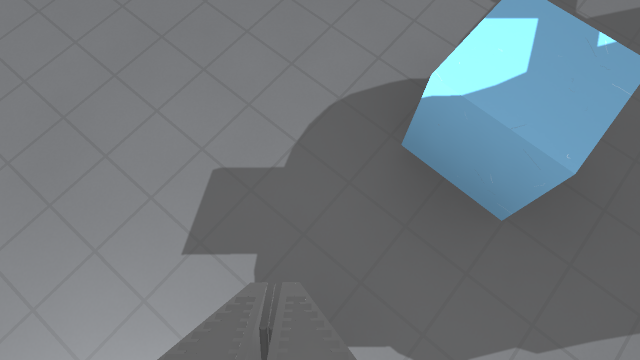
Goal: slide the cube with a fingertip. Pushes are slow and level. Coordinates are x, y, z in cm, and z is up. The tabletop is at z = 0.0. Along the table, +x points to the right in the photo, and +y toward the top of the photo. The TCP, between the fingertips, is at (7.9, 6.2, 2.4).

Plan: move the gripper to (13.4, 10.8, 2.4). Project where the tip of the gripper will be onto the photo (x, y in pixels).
(483, 130)

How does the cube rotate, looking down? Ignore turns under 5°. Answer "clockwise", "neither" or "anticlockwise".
neither

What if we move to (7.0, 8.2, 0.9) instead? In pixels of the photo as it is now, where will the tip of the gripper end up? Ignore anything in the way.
(255, 236)

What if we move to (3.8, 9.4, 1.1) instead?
(144, 193)

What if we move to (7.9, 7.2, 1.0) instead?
(282, 268)

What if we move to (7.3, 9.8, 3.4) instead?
(254, 147)
